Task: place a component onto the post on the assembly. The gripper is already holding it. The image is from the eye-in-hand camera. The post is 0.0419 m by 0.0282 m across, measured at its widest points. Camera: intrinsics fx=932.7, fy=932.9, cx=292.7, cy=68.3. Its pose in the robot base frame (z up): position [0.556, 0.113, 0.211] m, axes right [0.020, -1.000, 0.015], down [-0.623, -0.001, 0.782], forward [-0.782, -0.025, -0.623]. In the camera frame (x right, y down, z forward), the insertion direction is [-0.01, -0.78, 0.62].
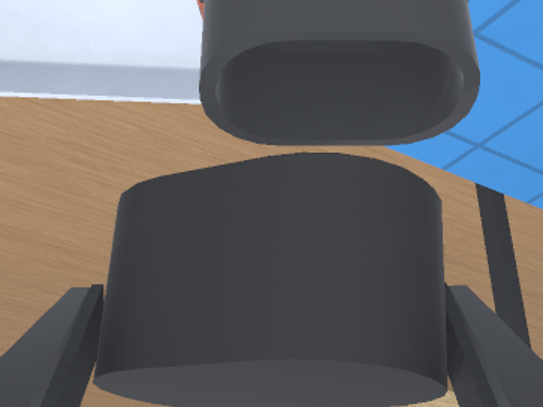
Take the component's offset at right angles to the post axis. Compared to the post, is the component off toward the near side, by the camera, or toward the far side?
Toward the far side, 4.0 mm.

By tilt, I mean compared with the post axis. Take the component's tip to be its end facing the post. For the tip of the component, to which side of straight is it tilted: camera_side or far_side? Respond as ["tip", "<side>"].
["tip", "camera_side"]

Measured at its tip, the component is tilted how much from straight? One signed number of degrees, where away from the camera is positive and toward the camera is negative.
-10°

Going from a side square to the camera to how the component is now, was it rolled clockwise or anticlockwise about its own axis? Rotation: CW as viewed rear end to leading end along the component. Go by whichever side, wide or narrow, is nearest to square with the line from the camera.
Anticlockwise

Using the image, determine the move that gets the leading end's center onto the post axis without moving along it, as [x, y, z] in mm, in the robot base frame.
[4.4, -9.5, 0.0]

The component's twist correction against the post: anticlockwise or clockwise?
The twist correction is clockwise.

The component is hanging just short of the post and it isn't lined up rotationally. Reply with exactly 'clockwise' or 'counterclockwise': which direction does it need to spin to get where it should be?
clockwise

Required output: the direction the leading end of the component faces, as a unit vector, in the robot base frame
[0.17, -0.05, -0.98]

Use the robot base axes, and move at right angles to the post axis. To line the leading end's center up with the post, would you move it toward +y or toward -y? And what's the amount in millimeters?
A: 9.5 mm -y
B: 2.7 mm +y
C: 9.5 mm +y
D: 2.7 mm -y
A

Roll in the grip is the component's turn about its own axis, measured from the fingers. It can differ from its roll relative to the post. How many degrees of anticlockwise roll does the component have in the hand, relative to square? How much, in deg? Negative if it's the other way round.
+31

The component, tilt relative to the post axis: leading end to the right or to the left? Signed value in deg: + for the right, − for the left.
+4

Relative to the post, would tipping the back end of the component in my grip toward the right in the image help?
Yes

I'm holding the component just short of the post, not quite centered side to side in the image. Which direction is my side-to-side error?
Leftward.

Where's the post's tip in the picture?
[339, 93]

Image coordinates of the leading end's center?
[276, 206]

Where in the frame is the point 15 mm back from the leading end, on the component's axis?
[270, 312]

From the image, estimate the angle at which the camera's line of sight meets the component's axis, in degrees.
70

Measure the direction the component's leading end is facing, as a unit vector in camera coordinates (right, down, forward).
[0.04, -0.88, 0.48]

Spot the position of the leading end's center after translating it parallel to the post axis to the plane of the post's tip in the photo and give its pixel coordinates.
[276, 111]

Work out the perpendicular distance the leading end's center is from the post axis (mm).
10.5
